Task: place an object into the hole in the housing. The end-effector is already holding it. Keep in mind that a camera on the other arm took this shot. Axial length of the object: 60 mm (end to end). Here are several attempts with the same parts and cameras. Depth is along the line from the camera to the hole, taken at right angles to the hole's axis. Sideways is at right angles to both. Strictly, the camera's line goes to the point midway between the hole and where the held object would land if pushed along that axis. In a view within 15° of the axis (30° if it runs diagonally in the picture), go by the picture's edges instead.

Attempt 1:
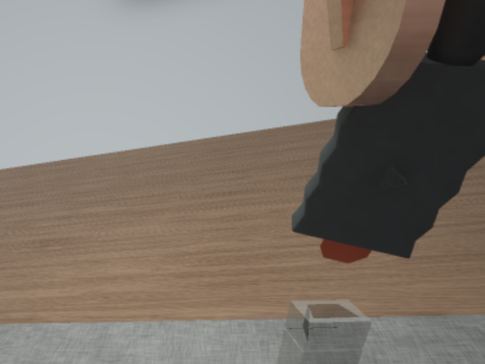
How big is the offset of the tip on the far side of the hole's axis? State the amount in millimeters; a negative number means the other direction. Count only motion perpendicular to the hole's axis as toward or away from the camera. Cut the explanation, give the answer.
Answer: 0.5
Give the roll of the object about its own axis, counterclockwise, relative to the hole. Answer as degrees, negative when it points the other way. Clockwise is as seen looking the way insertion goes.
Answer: -22
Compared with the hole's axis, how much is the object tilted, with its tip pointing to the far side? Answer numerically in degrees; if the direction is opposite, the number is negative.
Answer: 13
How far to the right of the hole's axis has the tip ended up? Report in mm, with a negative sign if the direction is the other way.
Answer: -1.5
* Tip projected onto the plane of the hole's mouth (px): [322, 307]
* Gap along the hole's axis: 12.1 mm

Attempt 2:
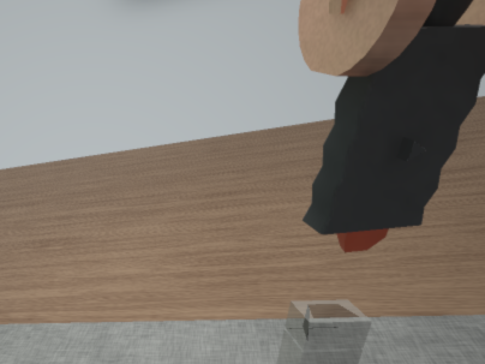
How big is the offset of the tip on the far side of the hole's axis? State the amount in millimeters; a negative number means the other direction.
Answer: -1.1
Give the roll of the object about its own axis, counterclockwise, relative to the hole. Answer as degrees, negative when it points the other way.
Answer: 7
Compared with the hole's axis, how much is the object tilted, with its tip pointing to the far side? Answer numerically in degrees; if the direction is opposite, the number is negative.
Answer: 6
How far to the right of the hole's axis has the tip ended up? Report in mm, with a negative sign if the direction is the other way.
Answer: 0.8
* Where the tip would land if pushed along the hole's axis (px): [333, 314]
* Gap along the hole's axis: 15.2 mm

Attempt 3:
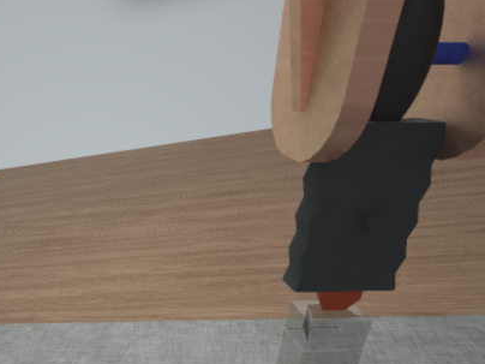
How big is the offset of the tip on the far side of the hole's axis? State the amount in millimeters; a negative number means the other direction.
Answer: 0.0
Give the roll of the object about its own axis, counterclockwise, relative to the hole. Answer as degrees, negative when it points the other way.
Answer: 0
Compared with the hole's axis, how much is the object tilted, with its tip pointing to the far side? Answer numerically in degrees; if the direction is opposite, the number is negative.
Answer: 0
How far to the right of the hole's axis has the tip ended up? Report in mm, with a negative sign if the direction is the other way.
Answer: 0.0
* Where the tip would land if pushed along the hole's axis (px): [329, 310]
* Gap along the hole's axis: 0.8 mm
